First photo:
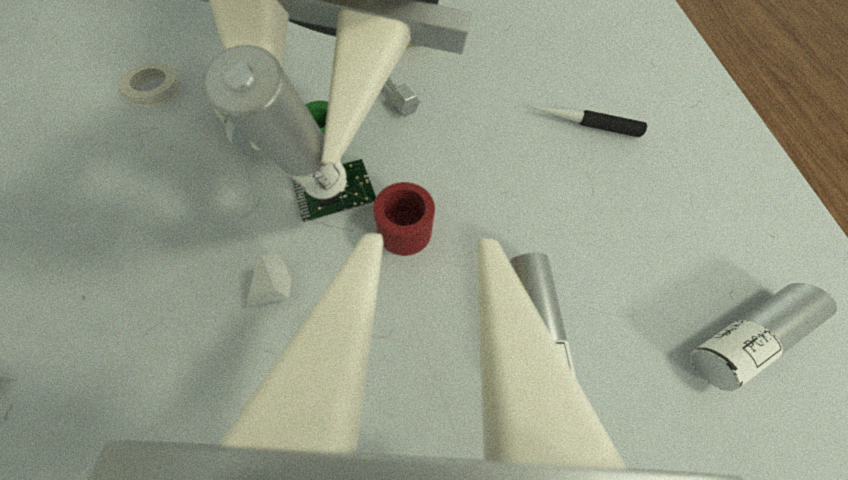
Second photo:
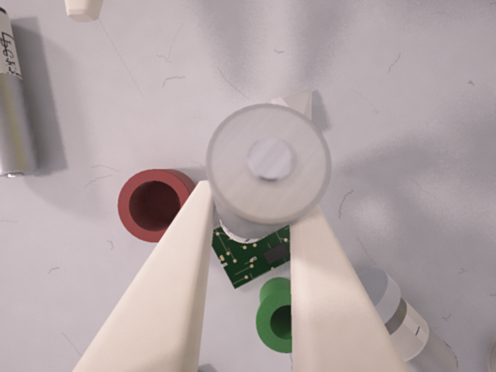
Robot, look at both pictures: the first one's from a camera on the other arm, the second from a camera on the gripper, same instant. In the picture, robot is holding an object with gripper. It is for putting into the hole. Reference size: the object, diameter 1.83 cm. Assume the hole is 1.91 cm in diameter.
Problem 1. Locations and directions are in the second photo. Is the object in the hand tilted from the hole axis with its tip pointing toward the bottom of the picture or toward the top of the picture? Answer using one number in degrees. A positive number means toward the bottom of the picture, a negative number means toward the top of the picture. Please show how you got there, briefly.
Tip at [246, 216]
50 mm back along its center line: [259, 184]
If it were straight, that would be at [256, 256]
The difference has a component of 71.2 px toward the top of the picture
At about 5.3 px/mm, that's 71.2 / 5.3 = 13.4 mm
Its tail end leans asin(13.4 / 50) = 16° that way, so its tip points toward the bottom of the picture
Final answer: 16

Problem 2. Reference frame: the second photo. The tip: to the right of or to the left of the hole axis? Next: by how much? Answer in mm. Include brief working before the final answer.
Tip at [246, 216], hole at [154, 206]
Gap along the axis ≈ 10.8 mm
Pushed straight in, it lands at [245, 211]
Its miss has a component of 90.7 px to the right
Scale that way ≈ 2.69 px/mm
Offset = 90.7 / 2.69 = 33.7 mm
Final answer: 33.7 mm right

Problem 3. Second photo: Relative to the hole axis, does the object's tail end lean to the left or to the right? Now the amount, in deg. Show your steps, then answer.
Tip at [246, 216]
50 mm back along its center line: [259, 184]
If it were straight, that would be at [256, 256]
The difference has a component of 4.2 px to the right
At about 5.33 px/mm, that's 4.2 / 5.33 = 0.8 mm
Its tail end leans asin(0.8 / 50) = 1° that way, so its tip points to the left
Final answer: 1° right

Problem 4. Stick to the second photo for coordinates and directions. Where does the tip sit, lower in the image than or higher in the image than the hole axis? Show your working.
Tip at [246, 216], hole at [154, 206]
Gap along the axis ≈ 10.8 mm
Pushed straight in, it lands at [245, 211]
Its miss has a component of 6.0 px toward the bottom of the picture
Scale that way ≈ 2.66 px/mm
Offset = 6.0 / 2.66 = 2.3 mm
Final answer: lower

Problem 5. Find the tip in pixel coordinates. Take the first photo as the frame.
[325, 179]

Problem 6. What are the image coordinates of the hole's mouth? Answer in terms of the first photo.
[404, 207]

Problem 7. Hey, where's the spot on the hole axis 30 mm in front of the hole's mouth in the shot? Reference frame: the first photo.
[403, 164]

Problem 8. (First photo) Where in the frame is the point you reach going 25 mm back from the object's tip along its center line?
[304, 153]

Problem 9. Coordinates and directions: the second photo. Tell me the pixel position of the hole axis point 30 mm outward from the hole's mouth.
[127, 219]

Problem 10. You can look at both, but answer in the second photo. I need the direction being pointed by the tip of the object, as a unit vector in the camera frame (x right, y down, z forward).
[-0.05, 0.21, 0.98]

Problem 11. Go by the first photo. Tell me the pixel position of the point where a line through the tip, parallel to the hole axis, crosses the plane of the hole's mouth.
[330, 193]

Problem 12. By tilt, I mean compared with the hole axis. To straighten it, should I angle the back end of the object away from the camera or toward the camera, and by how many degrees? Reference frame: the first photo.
Away from the camera, 14 degrees

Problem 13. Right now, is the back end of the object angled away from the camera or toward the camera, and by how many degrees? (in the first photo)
Toward the camera, 14 degrees

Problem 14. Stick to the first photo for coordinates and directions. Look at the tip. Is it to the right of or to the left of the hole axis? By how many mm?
30.9 mm left

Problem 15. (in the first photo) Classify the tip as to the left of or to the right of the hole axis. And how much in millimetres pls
30.9 mm left
